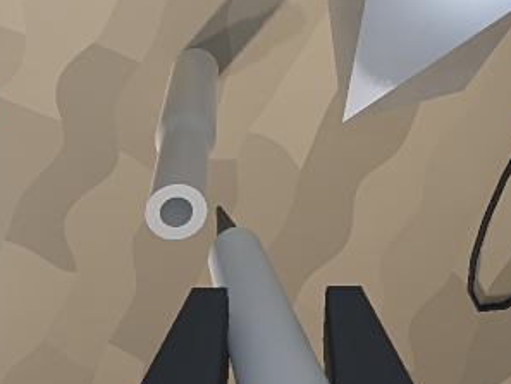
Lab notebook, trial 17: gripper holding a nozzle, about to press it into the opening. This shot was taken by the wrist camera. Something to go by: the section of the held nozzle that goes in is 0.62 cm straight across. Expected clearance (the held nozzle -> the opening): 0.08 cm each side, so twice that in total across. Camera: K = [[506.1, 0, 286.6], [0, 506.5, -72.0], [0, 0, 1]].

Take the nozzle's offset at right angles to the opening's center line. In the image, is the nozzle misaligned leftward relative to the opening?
No

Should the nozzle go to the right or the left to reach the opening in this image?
The left

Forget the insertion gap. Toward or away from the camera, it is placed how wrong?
Too much toward the camera

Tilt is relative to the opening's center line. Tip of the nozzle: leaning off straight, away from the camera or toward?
Away

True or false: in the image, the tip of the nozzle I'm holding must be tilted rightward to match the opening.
True

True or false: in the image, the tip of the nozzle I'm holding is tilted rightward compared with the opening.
False
